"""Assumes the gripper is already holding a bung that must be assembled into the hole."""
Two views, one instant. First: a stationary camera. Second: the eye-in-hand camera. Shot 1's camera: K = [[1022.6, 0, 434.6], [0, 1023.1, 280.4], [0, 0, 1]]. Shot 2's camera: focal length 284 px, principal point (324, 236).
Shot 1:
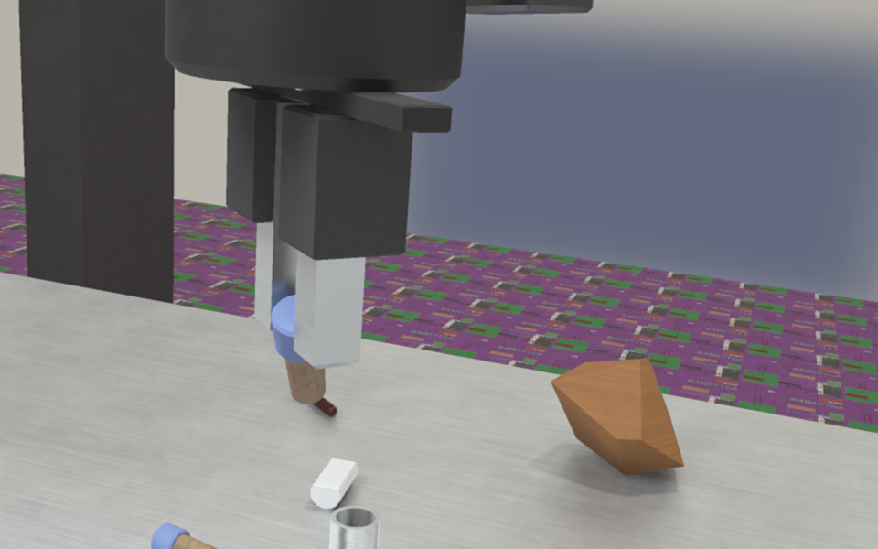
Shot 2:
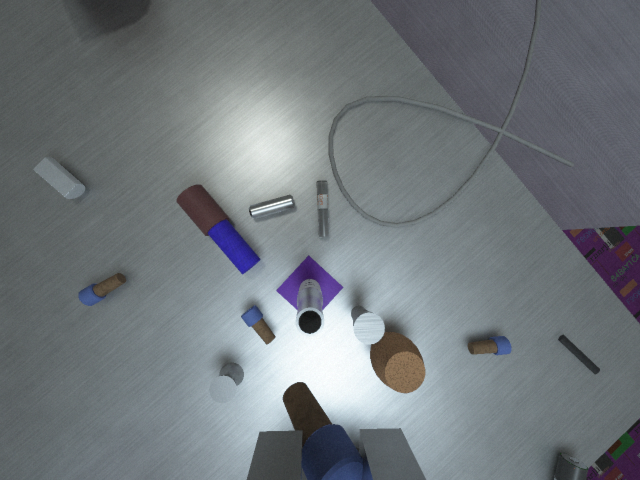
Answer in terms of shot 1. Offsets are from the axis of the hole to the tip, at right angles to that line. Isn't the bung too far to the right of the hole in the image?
No
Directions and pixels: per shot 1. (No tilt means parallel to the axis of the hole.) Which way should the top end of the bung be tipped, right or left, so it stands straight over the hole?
It should be tipped right.
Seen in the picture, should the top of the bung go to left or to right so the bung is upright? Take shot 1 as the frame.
right
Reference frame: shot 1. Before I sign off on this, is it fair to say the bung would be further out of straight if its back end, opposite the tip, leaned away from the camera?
No
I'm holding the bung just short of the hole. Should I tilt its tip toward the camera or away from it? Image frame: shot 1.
Toward the camera.
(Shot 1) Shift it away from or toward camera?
Away
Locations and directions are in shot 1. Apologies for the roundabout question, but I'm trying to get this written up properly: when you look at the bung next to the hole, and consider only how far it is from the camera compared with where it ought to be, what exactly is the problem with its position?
It's too close to the camera
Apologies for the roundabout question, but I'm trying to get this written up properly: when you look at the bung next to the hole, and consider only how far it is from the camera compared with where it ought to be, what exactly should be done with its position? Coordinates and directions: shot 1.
Move it farther from the camera
